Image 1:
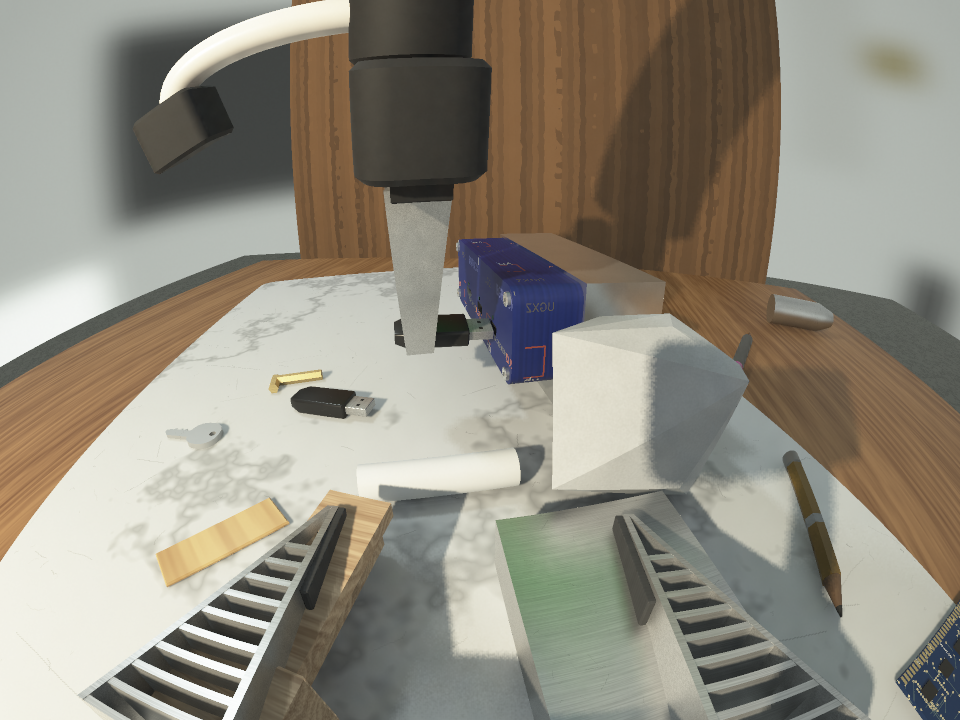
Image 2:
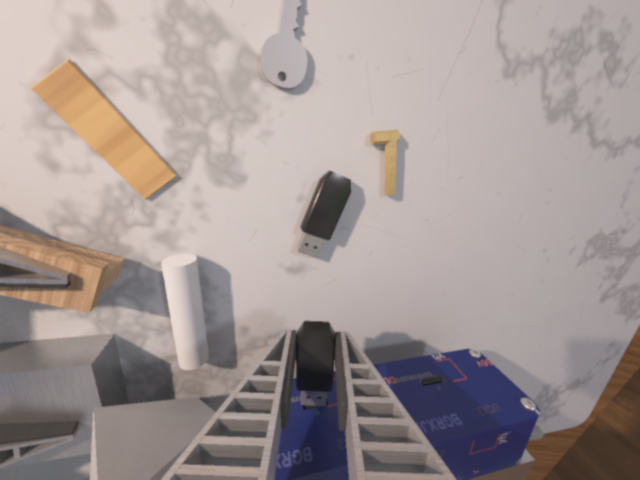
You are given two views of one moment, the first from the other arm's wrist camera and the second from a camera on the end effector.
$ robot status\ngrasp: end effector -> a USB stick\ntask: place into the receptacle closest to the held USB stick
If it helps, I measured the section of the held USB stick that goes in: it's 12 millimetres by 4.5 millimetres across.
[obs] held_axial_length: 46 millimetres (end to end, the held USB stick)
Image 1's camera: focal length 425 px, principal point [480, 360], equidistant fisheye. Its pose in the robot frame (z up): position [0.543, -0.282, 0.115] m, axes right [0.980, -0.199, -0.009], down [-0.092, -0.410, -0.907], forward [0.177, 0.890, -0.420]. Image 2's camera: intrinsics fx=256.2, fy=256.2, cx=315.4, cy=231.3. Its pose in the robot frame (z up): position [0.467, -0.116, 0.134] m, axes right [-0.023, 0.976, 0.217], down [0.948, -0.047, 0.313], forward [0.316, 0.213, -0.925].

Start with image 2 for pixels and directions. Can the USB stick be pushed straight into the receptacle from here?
Not yet. Tilt the USB stick's rear end 2 deg away from the camera, pivoting on its tip. Twist it 14 deg counterclockwise, as seen from its rear end. Shift the USB stick 0.7 mm right. Then push it straight in.
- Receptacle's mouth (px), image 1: [493, 327]
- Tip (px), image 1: [491, 328]
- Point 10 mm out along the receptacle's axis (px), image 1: [472, 329]
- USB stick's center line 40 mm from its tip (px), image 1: [407, 332]
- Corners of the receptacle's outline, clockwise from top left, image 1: [490, 318], [496, 327], [496, 337], [490, 328]
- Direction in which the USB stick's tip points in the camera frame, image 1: [0.98, -0.06, 0.19]
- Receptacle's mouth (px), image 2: [314, 402]
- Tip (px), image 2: [313, 401]
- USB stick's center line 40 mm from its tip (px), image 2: [316, 337]
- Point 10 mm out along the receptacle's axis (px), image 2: [315, 387]
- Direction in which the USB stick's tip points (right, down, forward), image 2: [-0.03, 0.94, 0.35]
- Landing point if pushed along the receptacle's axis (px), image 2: [313, 403]
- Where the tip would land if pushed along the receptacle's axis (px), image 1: [493, 328]
